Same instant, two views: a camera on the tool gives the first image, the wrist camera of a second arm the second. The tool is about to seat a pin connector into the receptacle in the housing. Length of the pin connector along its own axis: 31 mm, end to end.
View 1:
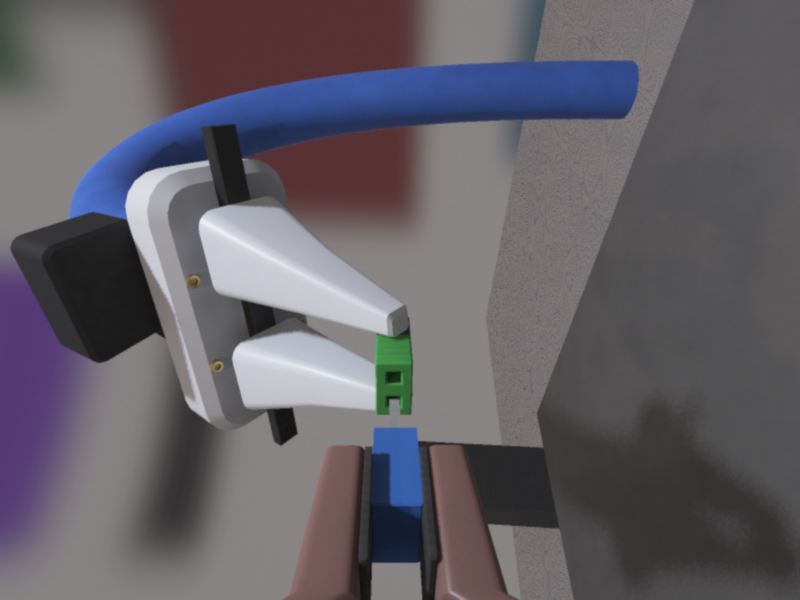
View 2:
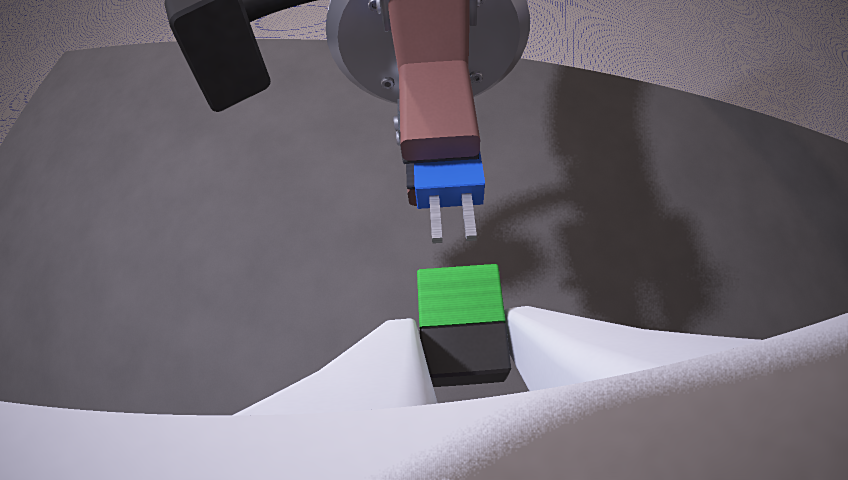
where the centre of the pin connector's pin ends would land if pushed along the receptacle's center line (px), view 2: (457, 275)
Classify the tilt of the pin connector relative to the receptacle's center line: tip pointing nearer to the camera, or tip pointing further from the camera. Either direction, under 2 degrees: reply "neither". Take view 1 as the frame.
neither
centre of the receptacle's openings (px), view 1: (393, 390)
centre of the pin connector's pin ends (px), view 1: (394, 416)
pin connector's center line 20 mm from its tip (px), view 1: (395, 485)
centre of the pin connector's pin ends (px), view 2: (454, 239)
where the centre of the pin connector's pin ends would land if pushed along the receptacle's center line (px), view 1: (393, 390)
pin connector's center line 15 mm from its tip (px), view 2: (449, 188)
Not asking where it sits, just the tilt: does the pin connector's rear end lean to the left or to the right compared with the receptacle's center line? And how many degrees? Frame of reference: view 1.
0 degrees
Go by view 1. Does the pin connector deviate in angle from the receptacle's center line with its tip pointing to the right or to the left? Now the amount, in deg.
0 degrees
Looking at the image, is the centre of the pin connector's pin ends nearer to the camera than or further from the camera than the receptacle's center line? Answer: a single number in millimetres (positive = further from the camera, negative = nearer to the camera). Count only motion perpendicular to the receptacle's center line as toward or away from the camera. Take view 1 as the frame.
0.0
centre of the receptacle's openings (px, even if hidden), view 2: (457, 275)
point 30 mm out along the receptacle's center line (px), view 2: (447, 171)
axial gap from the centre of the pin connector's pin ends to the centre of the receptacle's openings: 9.5 mm
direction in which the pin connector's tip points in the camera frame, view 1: [-0.01, -0.47, 0.88]
